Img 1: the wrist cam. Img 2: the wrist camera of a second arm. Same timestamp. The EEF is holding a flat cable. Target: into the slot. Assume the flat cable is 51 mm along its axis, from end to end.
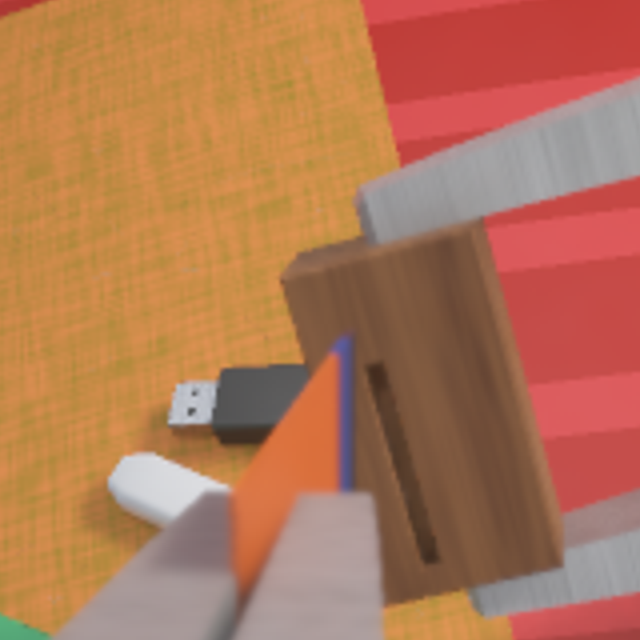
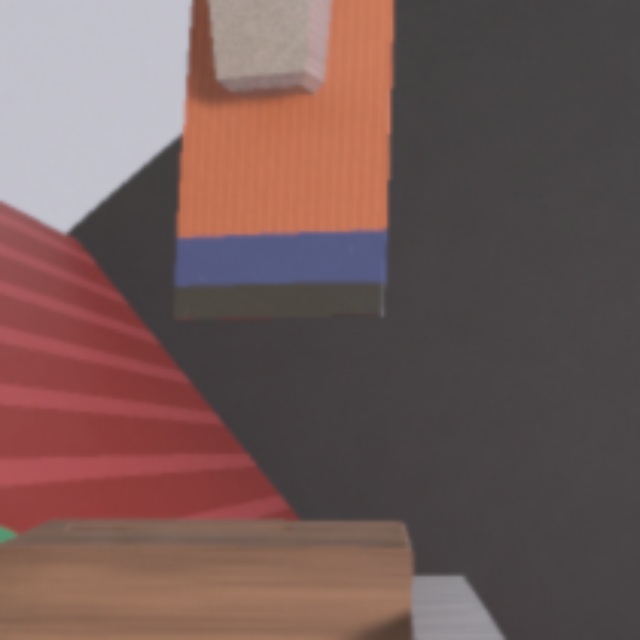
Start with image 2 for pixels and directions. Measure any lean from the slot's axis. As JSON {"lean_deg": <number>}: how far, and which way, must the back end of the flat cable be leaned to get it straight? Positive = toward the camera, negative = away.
{"lean_deg": 3}

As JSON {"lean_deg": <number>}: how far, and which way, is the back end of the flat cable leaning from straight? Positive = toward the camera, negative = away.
{"lean_deg": -3}

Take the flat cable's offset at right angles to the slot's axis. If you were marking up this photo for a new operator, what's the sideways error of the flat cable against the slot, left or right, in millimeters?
Right, 11.3 mm

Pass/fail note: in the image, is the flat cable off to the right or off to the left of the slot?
Off to the right

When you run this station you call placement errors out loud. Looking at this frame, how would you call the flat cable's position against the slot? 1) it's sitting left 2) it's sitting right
2
